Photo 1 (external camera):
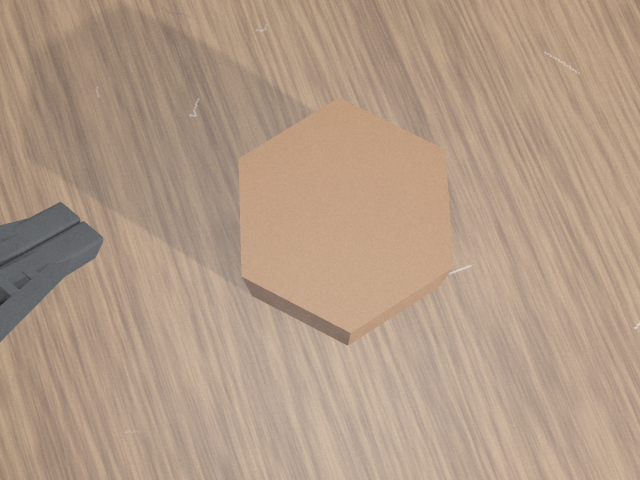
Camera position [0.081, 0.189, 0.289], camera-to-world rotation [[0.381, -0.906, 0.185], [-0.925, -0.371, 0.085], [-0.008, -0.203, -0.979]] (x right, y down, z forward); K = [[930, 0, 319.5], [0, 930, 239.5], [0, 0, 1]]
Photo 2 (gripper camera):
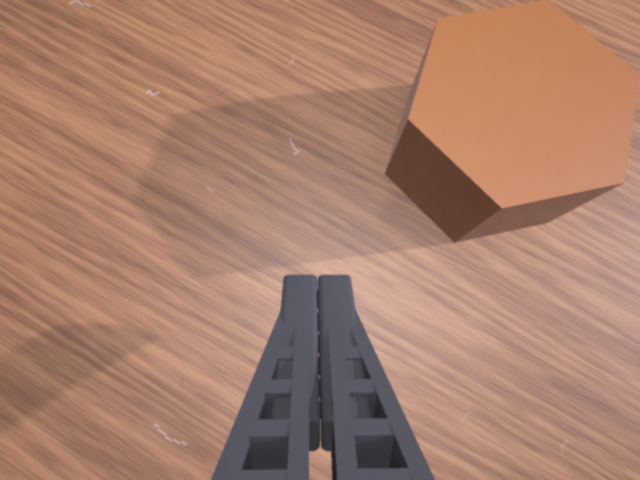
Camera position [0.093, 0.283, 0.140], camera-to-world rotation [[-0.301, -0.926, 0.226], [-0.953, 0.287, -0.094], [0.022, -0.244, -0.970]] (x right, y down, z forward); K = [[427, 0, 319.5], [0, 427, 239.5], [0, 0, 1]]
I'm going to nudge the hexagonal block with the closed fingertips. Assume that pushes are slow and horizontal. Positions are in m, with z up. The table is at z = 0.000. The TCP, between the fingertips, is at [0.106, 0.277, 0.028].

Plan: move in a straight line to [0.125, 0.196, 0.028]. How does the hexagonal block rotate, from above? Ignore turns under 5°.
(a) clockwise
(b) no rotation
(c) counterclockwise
c

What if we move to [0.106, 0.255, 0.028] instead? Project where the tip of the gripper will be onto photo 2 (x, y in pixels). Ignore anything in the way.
[394, 264]

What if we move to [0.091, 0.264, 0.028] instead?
[383, 329]

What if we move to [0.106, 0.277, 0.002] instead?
[315, 298]

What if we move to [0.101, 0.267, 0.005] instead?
[352, 305]

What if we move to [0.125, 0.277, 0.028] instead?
[297, 224]

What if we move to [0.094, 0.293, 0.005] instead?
[276, 354]

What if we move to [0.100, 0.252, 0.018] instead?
[404, 287]
